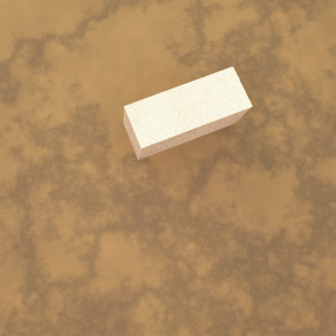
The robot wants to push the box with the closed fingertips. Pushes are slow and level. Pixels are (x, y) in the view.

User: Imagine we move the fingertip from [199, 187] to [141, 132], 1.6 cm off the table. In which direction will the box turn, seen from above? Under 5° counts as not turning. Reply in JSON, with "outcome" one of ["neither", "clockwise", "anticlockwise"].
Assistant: {"outcome": "clockwise"}
